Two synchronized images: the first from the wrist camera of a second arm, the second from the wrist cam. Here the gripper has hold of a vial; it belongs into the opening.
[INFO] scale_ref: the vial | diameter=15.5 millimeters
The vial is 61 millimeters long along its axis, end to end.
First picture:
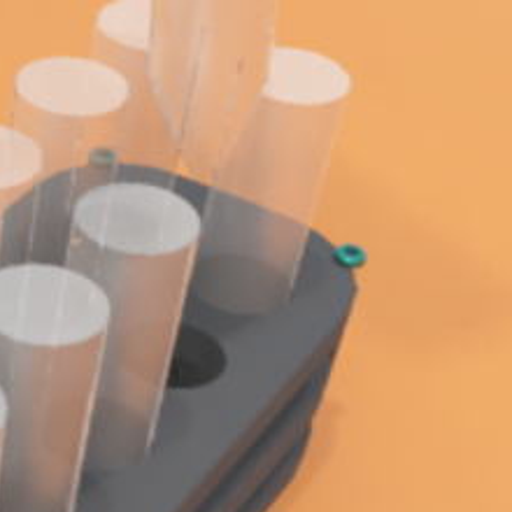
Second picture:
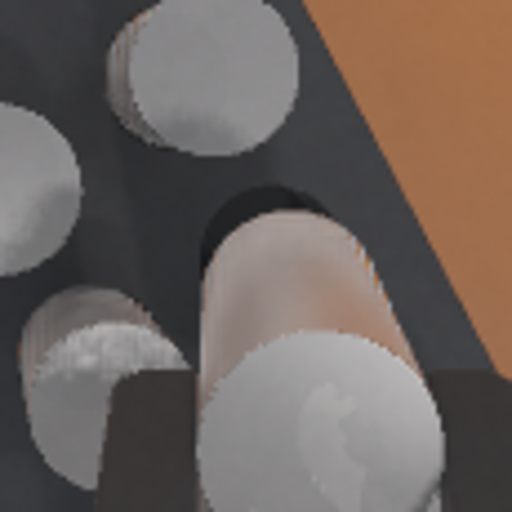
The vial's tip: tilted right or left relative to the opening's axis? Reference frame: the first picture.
Right
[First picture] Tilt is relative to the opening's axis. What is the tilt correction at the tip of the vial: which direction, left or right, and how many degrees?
Left, 9°
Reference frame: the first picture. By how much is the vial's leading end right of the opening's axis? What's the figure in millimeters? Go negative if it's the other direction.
-1.1
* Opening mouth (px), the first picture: [171, 354]
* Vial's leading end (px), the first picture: [204, 173]
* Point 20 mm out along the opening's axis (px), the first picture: [199, 235]
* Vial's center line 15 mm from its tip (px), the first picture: [209, 64]
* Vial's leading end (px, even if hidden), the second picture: [284, 268]
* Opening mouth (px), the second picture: [272, 258]
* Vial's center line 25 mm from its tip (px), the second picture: [295, 325]
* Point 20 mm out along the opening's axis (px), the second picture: [304, 274]
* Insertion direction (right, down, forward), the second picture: [-0.13, -0.04, 0.99]
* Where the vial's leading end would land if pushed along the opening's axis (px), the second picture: [244, 247]
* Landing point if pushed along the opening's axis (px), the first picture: [167, 340]
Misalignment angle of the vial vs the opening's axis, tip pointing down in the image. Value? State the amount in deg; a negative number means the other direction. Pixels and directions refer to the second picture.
-6
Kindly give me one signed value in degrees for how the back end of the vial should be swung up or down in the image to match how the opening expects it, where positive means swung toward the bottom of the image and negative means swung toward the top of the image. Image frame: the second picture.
-6°
